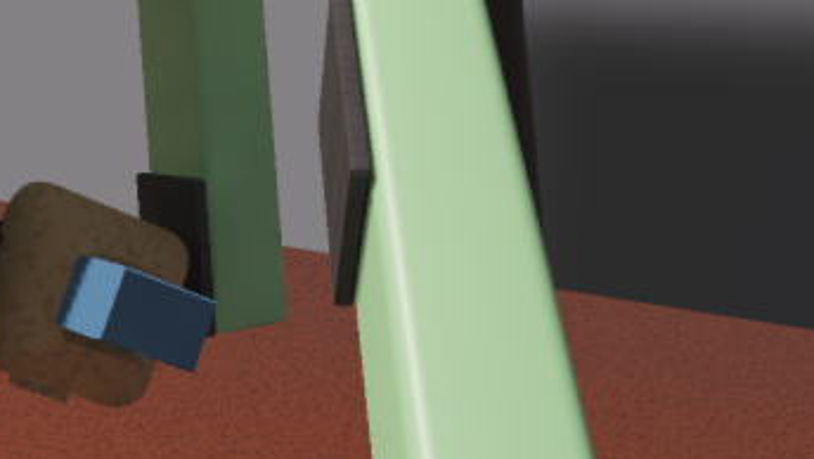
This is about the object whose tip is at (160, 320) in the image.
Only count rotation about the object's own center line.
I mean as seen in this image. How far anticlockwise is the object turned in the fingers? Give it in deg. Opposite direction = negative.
-27

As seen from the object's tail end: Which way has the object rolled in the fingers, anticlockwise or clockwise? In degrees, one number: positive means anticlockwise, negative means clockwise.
27

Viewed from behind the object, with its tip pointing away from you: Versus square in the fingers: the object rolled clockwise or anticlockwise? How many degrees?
Anticlockwise, 27°

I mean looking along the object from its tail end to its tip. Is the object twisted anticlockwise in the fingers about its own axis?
Yes
